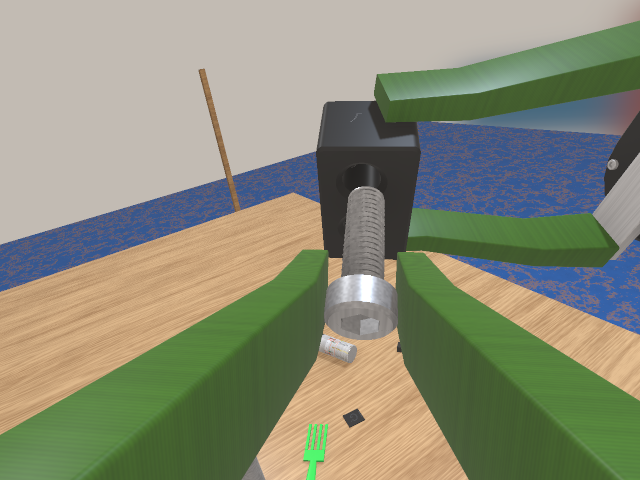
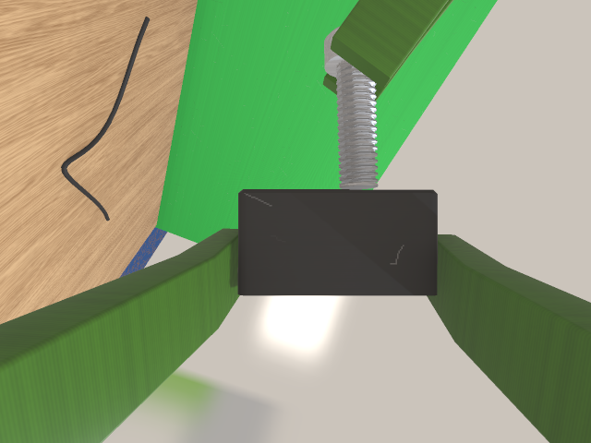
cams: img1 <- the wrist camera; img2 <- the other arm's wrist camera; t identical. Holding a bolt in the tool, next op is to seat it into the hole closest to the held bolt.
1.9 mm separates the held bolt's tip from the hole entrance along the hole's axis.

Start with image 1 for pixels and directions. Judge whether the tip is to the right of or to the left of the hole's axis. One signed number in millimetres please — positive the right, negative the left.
1.6
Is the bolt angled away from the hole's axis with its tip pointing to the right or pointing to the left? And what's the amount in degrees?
right, 1°
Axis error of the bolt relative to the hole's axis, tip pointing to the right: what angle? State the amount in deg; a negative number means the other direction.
1
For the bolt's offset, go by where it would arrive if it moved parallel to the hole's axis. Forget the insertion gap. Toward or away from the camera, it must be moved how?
Toward the camera
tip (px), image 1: (366, 199)
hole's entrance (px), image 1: (361, 183)
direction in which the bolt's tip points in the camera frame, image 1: [0.11, -0.76, 0.64]
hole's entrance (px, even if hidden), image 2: (373, 194)
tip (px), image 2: (358, 187)
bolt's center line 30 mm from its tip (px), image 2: (356, 88)
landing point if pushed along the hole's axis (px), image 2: (358, 193)
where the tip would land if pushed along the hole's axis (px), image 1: (366, 195)
